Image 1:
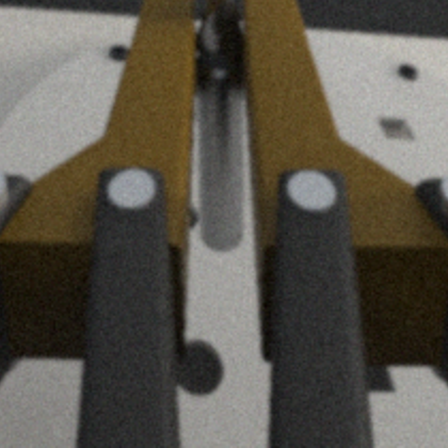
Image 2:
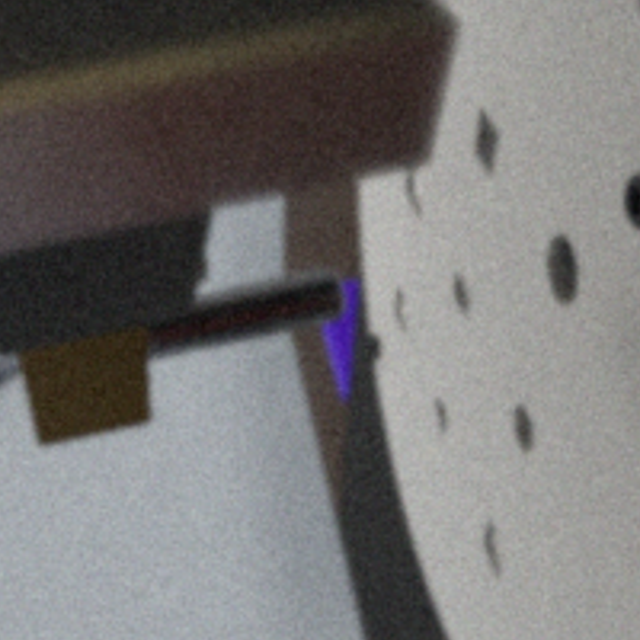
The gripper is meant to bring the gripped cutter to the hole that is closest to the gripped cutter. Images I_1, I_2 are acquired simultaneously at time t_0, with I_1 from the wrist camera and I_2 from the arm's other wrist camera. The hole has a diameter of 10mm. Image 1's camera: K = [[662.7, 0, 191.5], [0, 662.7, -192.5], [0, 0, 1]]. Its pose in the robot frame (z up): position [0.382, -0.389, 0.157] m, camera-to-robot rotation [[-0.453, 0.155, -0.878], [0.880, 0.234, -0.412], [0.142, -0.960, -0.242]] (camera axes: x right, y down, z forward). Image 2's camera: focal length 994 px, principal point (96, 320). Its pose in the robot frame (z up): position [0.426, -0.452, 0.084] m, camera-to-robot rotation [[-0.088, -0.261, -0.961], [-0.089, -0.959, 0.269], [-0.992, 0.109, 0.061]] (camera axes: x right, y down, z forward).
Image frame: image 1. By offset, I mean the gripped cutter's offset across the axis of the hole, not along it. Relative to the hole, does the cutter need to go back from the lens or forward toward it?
Back from the lens, 0.7 mm.

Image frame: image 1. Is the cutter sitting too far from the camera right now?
No

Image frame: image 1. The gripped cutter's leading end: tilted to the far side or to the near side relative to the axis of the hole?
far side

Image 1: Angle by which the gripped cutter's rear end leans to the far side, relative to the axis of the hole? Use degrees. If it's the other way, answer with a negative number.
-4

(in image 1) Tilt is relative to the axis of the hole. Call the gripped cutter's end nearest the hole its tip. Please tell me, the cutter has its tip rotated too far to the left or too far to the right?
Too far to the right.
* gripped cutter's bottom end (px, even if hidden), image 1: (221, 234)
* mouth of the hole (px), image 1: (197, 366)
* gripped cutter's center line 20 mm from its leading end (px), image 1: (220, 139)
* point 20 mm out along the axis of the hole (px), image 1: (213, 281)
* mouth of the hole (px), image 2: (562, 270)
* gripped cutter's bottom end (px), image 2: (337, 292)
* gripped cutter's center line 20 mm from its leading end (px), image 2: (198, 322)
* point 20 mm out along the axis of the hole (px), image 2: (416, 286)
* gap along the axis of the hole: 31.1 mm
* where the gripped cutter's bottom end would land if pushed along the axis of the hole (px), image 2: (564, 267)
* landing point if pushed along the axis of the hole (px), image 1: (195, 370)
